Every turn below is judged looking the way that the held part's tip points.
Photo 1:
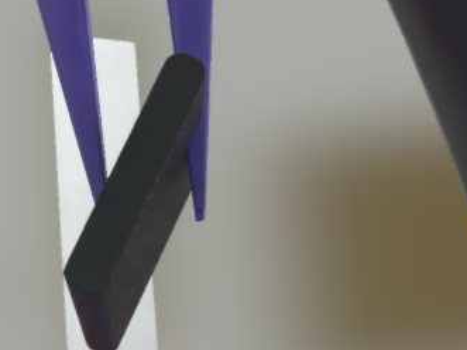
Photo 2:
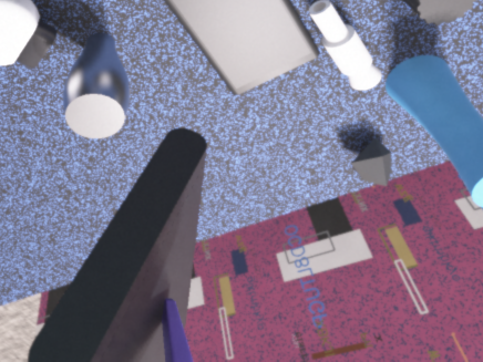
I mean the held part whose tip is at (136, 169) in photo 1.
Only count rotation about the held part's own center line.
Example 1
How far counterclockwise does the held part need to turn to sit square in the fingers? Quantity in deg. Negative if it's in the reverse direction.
-31.4
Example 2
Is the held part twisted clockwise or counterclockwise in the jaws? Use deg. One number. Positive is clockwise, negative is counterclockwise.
-31.4
